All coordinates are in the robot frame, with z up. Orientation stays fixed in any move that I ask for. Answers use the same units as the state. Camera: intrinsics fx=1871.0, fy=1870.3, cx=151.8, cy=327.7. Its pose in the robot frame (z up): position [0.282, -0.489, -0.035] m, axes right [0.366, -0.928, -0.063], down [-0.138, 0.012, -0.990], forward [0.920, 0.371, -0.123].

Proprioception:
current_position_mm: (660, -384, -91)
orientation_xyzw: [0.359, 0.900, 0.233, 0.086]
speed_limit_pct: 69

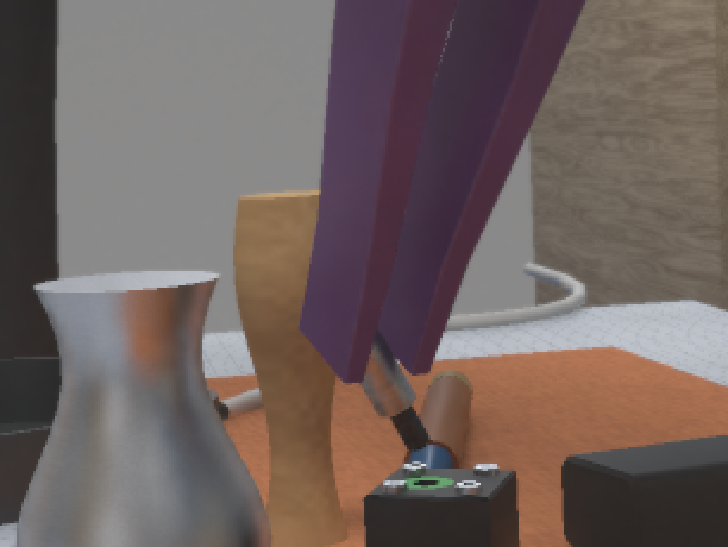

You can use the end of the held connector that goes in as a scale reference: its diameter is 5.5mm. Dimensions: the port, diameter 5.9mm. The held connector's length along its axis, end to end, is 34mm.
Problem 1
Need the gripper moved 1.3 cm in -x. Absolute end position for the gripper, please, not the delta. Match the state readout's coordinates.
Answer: (647, -384, -91)
